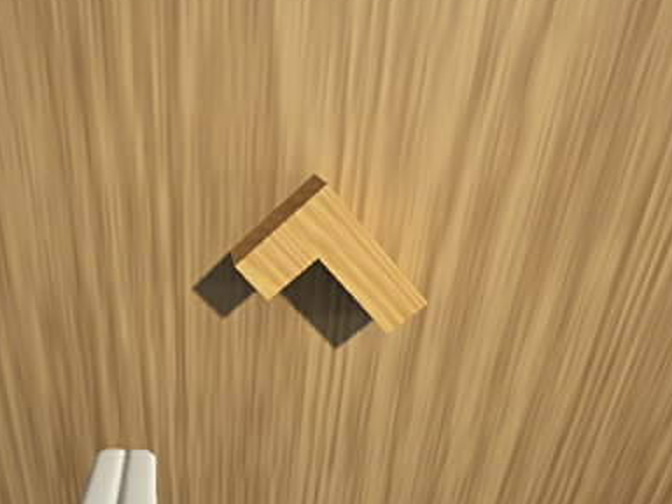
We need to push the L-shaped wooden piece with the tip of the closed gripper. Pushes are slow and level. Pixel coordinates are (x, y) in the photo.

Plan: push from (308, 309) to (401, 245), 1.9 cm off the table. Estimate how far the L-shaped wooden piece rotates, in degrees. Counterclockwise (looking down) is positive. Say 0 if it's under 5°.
41

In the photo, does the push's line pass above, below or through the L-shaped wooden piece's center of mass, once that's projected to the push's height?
Below it

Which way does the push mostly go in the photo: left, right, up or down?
right
